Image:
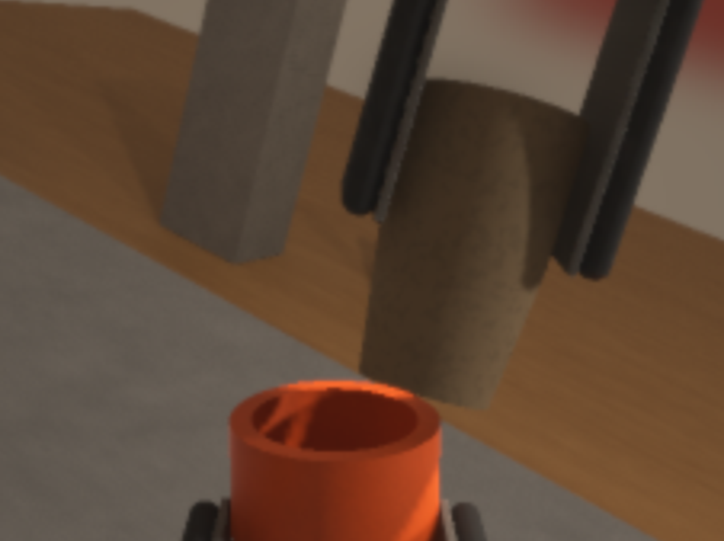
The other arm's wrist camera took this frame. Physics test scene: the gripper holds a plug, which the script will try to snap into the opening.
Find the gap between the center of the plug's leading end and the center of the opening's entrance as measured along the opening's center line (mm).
6 mm

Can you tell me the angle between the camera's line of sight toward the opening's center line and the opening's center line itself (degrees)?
68 degrees

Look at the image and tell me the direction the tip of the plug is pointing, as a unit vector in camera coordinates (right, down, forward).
[-0.26, 0.96, 0.00]

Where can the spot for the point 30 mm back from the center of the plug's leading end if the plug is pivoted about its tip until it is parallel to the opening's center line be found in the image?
(428, 168)

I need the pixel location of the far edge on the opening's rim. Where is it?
(338, 388)

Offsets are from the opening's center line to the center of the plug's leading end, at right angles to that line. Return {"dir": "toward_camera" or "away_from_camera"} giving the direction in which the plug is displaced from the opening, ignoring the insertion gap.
{"dir": "toward_camera"}

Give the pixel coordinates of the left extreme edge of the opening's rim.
(251, 415)

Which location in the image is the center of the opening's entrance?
(334, 417)

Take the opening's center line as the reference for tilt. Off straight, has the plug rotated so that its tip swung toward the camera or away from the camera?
Toward the camera

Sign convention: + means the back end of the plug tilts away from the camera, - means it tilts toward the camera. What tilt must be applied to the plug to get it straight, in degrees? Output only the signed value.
-14

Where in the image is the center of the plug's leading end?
(422, 390)

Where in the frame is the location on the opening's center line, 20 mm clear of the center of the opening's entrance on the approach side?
(335, 278)

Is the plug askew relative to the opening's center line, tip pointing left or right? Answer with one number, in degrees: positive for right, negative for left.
-15

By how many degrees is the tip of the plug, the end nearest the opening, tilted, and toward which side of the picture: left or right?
15° to the left

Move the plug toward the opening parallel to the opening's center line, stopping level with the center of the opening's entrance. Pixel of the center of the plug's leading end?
(421, 428)
